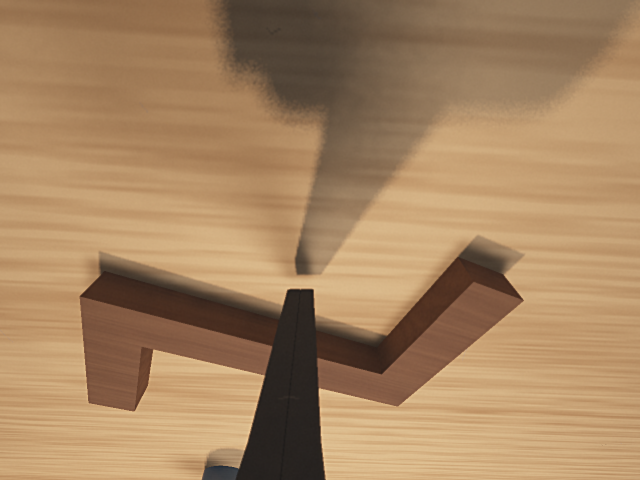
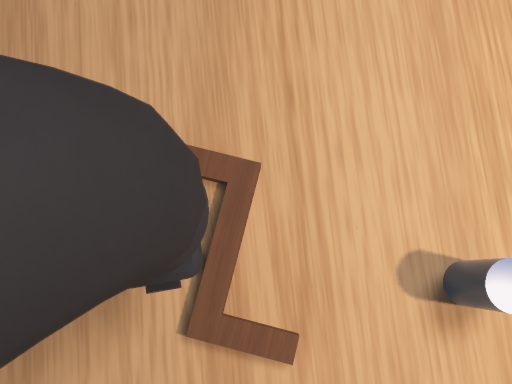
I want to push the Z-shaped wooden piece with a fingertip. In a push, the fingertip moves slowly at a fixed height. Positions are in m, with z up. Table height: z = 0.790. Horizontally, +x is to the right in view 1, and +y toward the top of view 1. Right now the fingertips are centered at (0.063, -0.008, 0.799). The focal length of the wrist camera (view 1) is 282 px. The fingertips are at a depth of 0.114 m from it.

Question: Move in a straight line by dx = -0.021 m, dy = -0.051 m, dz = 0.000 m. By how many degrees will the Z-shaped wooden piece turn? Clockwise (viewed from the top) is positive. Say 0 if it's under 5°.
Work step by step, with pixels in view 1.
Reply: The push goes from (301, 294) to (263, 366).
In view 1, it goes mostly down.
The center of mass is at (269, 347).
The push's line passes through the center of mass.
Pushing down, through the center of mass, slides it with almost no turn.
Answer: 0
